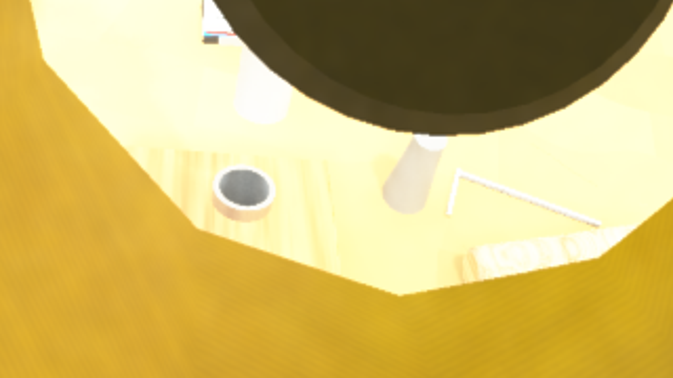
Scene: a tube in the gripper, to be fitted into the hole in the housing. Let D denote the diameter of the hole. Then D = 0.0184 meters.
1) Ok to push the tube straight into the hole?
Yes. It's lined up and straight, so push it straight in.
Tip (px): [260, 105]
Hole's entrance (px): [244, 187]
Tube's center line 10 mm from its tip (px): [265, 81]
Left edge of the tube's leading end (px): [233, 99]
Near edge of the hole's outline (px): [240, 205]
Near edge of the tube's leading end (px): [257, 122]
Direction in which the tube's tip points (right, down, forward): [-0.05, 0.73, 0.69]
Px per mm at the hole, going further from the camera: 2.0
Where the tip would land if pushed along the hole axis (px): [244, 187]
